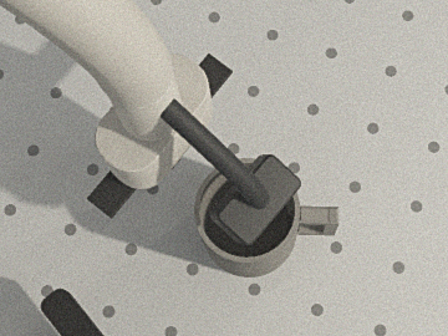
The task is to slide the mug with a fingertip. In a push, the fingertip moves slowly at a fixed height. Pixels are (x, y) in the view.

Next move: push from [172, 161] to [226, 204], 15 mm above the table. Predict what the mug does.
It slides along with almost no turn.
